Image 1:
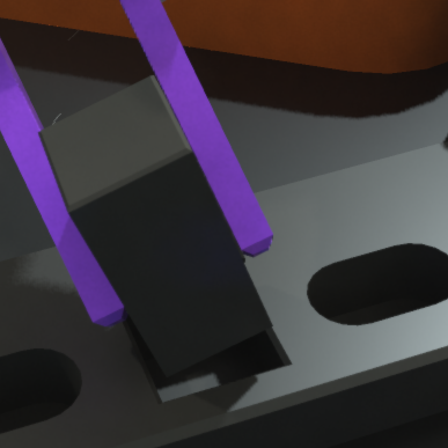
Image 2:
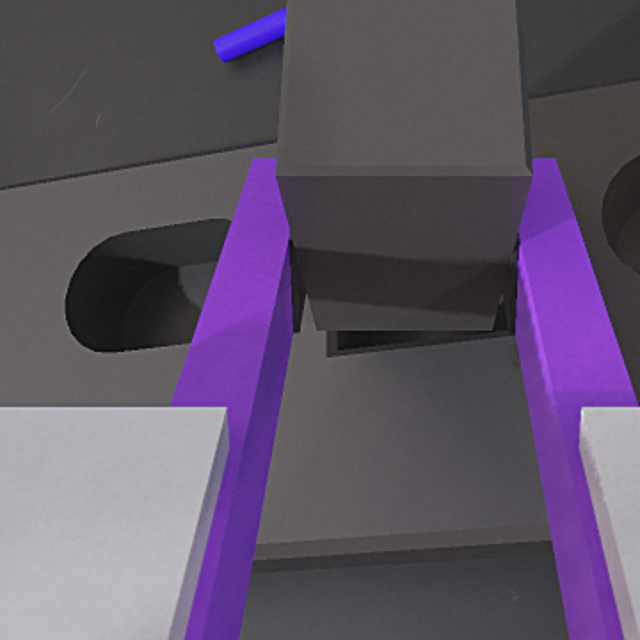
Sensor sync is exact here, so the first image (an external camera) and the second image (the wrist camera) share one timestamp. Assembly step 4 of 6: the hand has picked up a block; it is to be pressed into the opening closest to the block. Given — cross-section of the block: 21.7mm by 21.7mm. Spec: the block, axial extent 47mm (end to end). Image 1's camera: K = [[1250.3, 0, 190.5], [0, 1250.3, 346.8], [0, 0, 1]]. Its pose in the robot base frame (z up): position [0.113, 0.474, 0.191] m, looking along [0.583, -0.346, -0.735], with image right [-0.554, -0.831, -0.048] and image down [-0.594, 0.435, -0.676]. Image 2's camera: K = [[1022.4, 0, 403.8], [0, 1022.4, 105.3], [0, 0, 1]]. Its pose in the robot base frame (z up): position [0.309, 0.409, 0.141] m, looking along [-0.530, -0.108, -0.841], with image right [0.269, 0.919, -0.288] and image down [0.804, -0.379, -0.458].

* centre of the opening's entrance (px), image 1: (202,335)
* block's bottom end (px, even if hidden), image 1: (202,314)
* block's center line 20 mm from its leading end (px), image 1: (167,246)
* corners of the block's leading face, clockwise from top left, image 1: (140,301), (234,256), (269,327), (170,375)
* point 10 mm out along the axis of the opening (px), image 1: (199,298)
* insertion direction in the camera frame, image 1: [0.05, 0.68, 0.73]
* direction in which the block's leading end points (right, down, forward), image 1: [0.32, 0.58, 0.75]
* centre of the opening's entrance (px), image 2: (419,248)
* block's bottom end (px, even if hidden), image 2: (404,249)
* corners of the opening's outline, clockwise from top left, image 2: (333,179), (501,152), (516,326), (333,348)
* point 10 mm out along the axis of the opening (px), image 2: (397,221)
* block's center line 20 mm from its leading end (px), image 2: (404,186)
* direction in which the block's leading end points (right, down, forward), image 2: [0.00, 0.48, 0.88]
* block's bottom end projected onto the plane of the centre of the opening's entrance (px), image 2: (413,259)
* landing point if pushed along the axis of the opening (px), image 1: (203,329)

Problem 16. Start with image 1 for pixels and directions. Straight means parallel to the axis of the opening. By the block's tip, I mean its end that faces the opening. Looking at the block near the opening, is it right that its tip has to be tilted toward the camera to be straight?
Yes

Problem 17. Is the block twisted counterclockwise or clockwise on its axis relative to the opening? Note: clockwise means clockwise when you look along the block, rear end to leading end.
clockwise

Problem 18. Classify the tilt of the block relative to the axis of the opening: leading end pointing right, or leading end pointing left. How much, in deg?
16.2° right

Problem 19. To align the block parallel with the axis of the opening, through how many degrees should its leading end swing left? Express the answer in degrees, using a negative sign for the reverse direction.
+16.2

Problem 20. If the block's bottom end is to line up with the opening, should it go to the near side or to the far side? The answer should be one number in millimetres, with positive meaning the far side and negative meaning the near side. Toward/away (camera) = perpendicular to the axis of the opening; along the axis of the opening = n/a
-1.7

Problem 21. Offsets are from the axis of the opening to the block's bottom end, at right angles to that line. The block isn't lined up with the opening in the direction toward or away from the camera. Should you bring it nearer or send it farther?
Nearer

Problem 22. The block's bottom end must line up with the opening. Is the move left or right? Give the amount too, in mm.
0.4 mm left

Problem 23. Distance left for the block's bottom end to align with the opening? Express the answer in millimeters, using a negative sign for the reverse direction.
+0.4

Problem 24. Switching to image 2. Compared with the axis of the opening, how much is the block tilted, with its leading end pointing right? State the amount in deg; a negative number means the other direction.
-16.7
